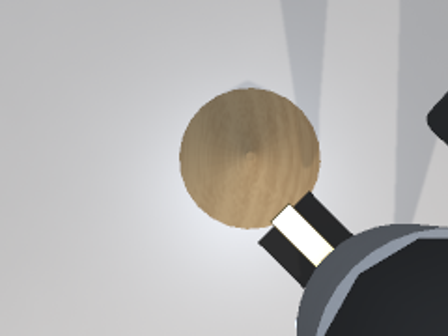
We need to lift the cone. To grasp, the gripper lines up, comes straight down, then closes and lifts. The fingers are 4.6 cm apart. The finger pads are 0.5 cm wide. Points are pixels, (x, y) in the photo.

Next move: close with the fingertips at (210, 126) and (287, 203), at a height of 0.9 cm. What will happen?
It slips out of the fingers as they lift.
